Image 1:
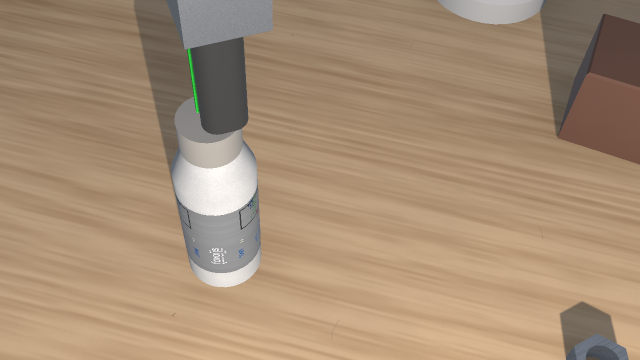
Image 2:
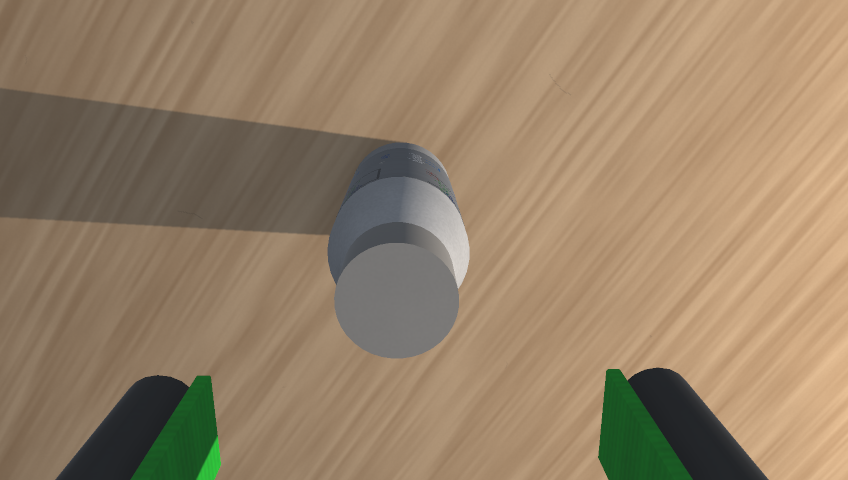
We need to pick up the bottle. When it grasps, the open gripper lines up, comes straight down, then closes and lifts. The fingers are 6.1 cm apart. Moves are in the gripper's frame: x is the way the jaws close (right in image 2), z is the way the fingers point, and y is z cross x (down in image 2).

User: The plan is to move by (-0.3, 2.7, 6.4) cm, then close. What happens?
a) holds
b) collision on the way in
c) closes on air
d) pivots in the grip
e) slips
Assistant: c

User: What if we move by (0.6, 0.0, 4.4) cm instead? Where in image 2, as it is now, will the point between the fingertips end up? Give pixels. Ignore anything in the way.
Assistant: (436, 306)

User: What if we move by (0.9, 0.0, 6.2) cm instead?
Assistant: (445, 278)

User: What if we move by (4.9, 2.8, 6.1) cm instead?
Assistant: (594, 377)

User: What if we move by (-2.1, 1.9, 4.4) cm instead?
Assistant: (319, 383)
